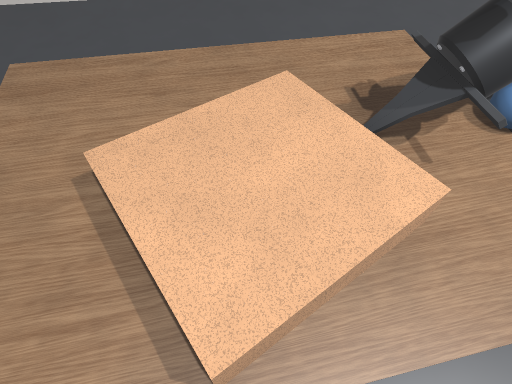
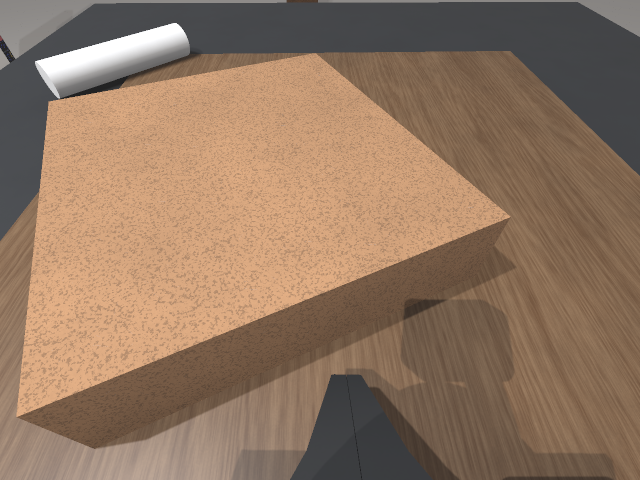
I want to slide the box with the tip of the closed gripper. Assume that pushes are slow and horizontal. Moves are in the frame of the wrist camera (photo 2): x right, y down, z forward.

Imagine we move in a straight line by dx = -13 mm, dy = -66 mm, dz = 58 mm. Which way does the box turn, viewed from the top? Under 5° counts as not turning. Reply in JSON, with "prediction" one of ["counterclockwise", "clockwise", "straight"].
{"prediction": "counterclockwise"}

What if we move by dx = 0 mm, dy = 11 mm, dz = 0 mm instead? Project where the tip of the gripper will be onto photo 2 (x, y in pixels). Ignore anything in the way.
(345, 405)
